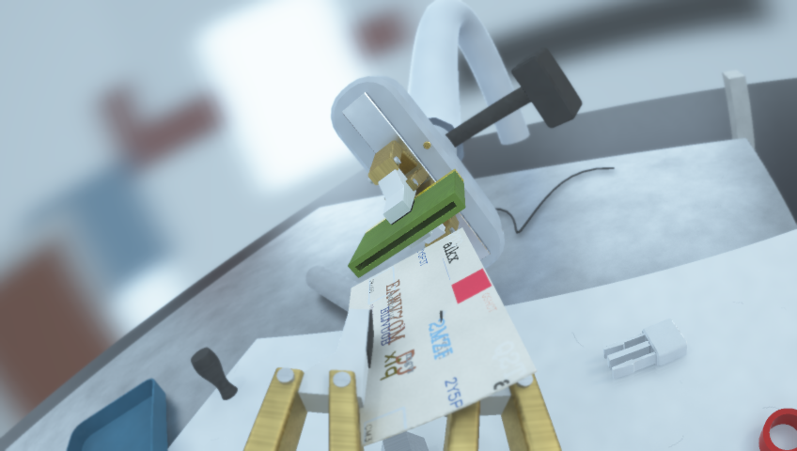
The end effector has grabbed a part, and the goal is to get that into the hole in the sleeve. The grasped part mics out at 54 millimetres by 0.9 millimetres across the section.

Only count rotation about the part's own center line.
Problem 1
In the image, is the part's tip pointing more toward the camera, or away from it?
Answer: Away
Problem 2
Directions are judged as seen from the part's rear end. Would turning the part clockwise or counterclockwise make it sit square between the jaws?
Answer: Clockwise
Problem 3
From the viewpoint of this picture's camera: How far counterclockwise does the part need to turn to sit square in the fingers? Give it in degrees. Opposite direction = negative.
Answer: -30.4
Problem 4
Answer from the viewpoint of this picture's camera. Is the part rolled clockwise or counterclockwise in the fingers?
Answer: Counterclockwise
